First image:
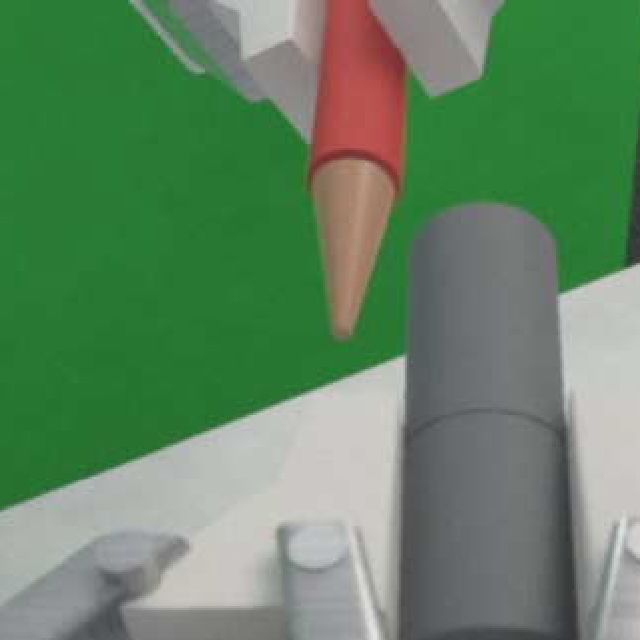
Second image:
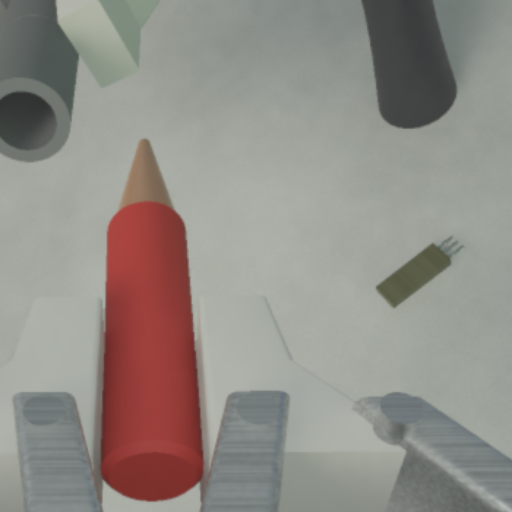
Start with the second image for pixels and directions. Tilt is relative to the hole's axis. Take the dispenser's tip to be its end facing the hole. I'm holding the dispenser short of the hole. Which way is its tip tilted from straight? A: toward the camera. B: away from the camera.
A
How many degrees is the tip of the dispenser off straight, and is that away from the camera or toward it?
2°, toward the camera
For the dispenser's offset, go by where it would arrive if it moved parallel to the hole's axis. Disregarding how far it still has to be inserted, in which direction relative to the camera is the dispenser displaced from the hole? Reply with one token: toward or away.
away
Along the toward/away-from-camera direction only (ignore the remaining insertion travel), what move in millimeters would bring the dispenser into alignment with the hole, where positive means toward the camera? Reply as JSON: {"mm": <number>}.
{"mm": 1.3}
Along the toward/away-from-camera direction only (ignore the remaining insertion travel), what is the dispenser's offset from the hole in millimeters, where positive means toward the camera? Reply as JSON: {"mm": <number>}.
{"mm": -1.3}
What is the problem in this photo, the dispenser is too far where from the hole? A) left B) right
B
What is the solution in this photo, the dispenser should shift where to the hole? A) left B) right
A
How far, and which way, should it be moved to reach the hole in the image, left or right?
21.4 mm left
